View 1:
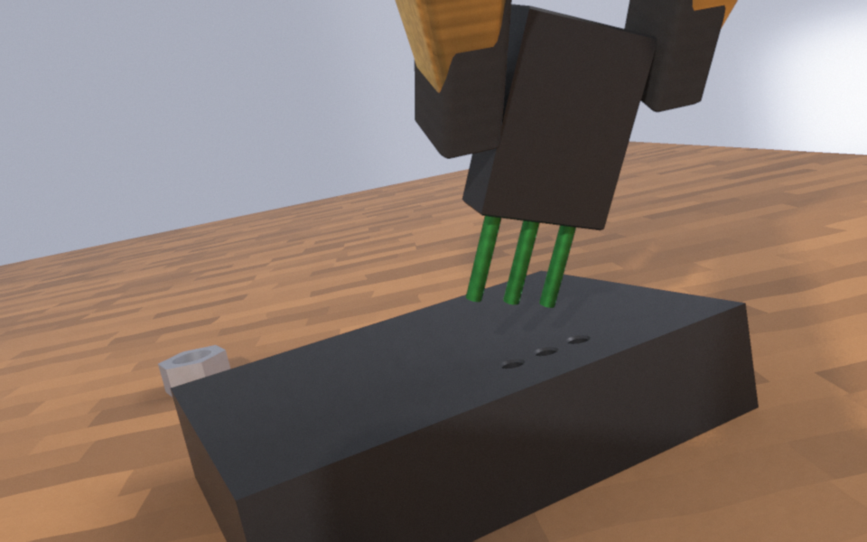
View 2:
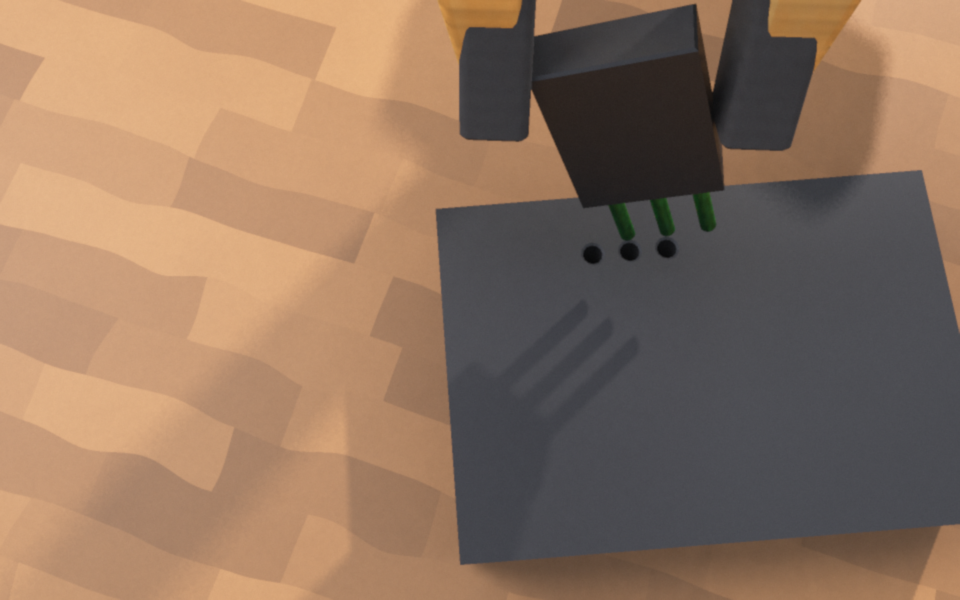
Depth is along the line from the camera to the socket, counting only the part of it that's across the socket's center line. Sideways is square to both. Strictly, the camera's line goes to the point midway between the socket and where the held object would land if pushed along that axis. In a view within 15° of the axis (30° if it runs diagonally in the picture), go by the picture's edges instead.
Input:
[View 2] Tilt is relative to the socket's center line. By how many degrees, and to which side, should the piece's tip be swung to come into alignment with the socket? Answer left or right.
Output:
24 degrees, left
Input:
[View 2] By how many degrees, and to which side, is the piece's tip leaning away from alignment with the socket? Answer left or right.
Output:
24 degrees, right
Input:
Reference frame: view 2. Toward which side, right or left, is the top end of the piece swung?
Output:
left
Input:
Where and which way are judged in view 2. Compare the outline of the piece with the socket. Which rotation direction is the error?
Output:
Clockwise
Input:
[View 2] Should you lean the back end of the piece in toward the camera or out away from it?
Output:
toward
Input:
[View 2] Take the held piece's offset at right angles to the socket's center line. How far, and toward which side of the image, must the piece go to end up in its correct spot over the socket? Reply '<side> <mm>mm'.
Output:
left 3.0mm
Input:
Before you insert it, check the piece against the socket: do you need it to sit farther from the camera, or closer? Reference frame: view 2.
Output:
Closer
